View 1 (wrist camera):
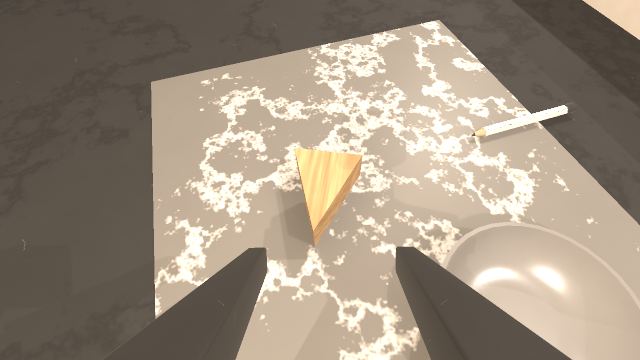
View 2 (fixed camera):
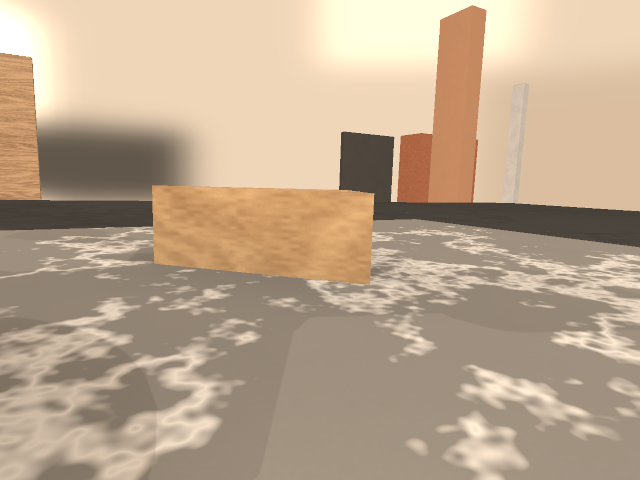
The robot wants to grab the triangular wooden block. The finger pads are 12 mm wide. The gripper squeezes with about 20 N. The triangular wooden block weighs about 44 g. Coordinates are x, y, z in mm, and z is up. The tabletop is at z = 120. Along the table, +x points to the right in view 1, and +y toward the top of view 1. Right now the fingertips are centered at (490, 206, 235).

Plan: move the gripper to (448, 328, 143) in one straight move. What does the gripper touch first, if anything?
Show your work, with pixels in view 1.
Path of the gripper's tip: (330, 258) to (282, 165)
Height above the table: 115 mm to 23 mm
After 141 mm, a finger hits the triangular wooden block at (324, 175).
Answer: The triangular wooden block
